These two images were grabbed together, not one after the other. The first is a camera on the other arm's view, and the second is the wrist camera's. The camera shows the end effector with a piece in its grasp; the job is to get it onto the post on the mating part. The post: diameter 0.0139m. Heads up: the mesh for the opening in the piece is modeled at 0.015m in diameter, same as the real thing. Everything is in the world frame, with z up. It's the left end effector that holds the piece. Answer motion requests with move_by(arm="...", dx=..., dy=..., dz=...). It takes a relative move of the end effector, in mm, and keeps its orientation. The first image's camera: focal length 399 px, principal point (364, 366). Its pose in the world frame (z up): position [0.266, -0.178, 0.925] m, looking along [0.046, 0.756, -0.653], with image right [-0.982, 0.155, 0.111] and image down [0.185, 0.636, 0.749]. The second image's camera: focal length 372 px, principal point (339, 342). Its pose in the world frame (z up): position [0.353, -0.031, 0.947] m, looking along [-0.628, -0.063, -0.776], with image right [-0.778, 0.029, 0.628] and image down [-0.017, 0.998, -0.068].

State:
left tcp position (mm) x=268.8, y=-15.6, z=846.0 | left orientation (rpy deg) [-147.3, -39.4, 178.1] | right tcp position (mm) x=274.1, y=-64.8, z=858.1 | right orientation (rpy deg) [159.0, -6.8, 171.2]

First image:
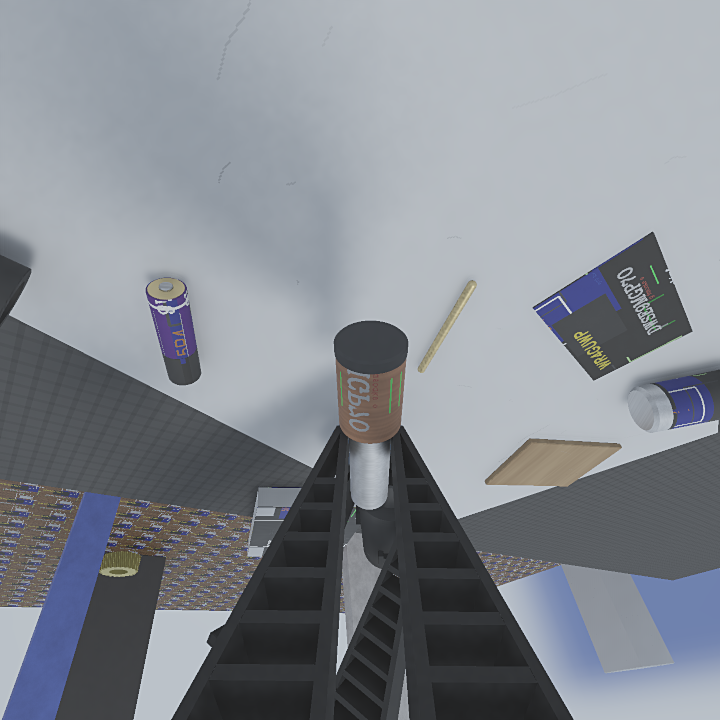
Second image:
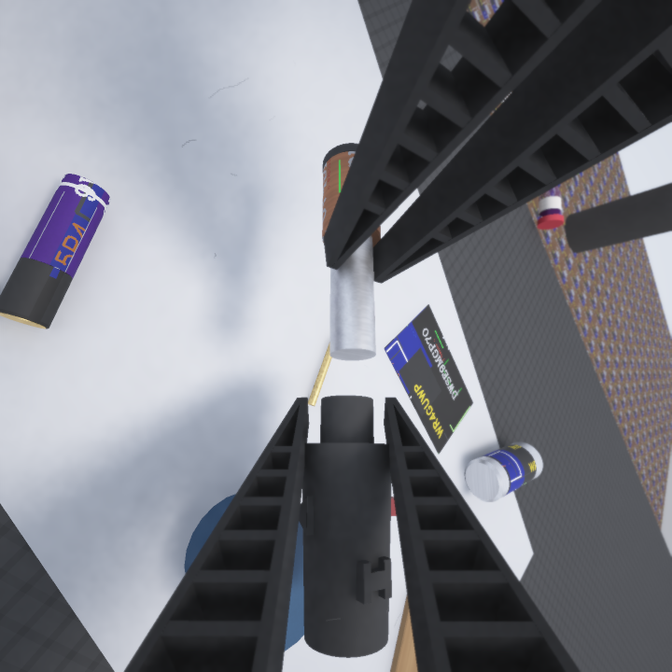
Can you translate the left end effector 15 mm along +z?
move_by(arm="left", dx=0.0, dy=0.0, dz=15.0)

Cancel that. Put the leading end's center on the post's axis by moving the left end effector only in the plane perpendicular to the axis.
move_by(arm="left", dx=11.0, dy=-4.7, dz=16.1)

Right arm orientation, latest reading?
[159.0, -6.8, 171.2]
